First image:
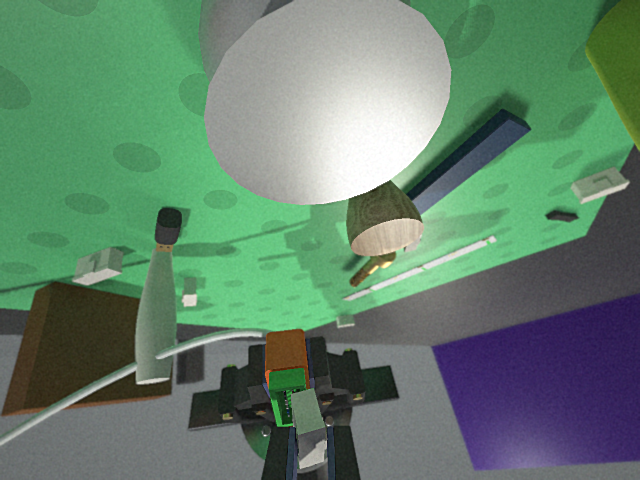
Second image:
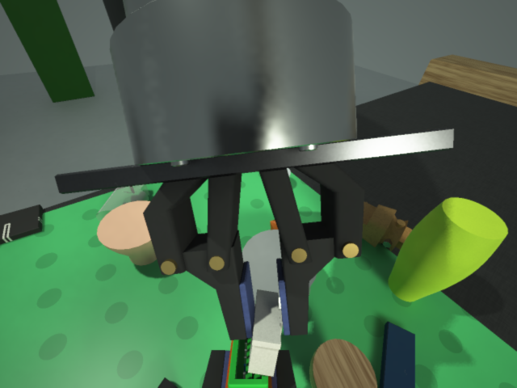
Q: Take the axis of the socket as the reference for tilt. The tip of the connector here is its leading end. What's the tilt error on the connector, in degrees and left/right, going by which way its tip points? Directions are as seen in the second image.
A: 8° left

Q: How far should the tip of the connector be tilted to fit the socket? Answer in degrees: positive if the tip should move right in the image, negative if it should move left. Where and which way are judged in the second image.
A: +8°

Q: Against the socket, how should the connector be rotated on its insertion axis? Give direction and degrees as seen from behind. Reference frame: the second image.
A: Anticlockwise 3°

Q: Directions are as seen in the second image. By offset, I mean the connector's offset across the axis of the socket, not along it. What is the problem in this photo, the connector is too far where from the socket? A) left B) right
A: B
